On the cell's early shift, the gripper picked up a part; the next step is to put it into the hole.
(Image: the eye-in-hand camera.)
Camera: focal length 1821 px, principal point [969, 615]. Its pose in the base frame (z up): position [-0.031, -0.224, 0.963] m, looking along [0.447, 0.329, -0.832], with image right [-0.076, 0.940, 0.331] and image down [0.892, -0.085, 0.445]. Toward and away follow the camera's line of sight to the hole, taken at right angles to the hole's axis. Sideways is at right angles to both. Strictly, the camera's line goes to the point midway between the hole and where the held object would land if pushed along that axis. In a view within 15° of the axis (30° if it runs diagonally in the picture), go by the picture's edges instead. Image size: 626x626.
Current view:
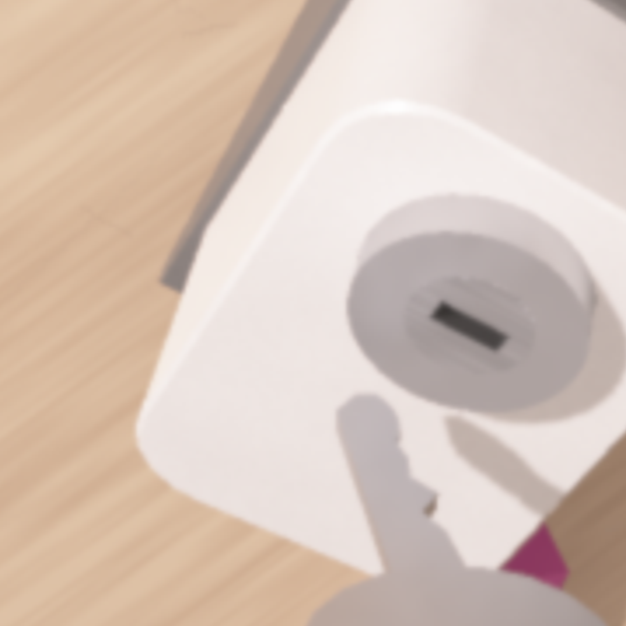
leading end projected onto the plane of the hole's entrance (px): [373, 369]
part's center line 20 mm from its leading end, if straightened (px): [329, 547]

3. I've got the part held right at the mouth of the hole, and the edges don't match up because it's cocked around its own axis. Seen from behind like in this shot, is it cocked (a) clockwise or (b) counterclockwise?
b

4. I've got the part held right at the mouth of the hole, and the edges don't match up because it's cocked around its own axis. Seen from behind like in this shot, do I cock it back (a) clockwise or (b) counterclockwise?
a

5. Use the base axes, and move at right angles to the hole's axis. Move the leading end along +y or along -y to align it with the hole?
+y

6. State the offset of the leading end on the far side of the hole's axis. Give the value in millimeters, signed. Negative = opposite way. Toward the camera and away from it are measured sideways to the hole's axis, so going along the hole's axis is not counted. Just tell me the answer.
9.1

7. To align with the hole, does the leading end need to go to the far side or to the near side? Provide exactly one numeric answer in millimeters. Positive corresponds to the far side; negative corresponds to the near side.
-9.1

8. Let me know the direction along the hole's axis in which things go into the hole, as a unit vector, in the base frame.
[-0.39, 0.24, -0.89]

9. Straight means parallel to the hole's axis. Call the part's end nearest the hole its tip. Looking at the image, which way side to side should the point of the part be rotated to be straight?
Right

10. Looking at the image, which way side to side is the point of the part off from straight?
Left
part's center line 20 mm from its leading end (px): [407, 516]

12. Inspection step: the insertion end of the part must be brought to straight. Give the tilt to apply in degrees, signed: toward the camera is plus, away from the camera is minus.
15°

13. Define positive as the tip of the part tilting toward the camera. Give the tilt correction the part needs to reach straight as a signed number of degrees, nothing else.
15

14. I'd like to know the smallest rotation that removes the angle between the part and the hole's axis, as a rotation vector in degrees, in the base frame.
[20, 11, -6]
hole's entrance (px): [469, 326]

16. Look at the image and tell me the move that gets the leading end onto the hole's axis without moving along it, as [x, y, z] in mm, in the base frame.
[-5.9, 9.4, 5.1]
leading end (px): [365, 401]
